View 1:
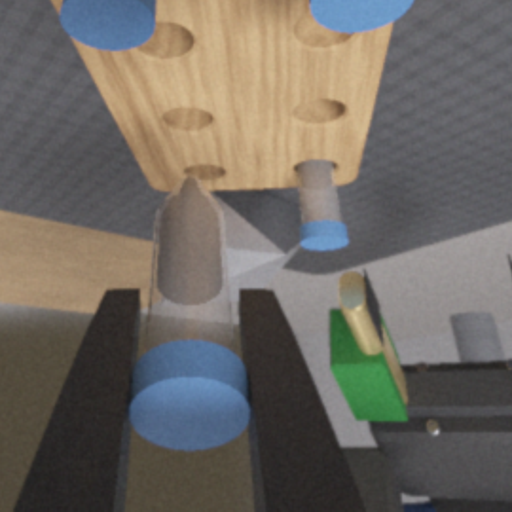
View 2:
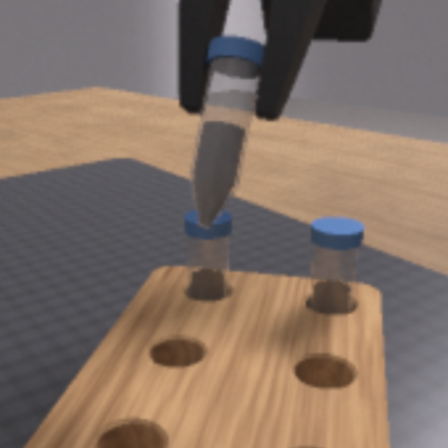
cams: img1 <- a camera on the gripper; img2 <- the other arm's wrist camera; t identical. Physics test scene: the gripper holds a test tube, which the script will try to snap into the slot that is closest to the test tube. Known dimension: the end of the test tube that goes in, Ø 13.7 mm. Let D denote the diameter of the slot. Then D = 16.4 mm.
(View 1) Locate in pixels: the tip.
(189, 179)

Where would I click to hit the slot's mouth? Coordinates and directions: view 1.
(163, 43)

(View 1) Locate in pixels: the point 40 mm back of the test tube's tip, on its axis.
(189, 349)

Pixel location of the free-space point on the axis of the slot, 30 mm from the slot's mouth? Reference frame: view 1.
(156, 145)

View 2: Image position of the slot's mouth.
(176, 350)

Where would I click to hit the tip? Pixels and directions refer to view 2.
(204, 226)

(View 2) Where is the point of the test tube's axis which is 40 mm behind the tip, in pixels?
(233, 83)

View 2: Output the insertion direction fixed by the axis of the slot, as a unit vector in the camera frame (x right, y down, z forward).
[0.03, 0.92, 0.40]

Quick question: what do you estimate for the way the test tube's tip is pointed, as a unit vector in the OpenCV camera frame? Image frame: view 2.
[-0.19, 0.98, -0.03]

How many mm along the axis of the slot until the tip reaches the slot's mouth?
39.3 mm

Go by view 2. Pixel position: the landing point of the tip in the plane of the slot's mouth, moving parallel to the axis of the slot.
(204, 351)

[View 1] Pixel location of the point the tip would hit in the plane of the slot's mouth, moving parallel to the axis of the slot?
(192, 38)

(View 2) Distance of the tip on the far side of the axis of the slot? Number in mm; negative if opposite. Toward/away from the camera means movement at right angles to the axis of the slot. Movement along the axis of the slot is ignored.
-0.7

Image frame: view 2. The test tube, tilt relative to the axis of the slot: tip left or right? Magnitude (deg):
Left, 11.6°

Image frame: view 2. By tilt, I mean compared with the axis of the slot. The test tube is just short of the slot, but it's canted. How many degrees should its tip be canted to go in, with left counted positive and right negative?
-11.6°

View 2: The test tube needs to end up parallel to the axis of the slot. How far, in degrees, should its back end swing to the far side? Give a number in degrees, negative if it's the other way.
-25.6

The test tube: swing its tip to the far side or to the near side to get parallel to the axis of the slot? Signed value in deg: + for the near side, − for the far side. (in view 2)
-25.6

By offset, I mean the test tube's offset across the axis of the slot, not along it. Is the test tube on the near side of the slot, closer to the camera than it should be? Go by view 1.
Yes
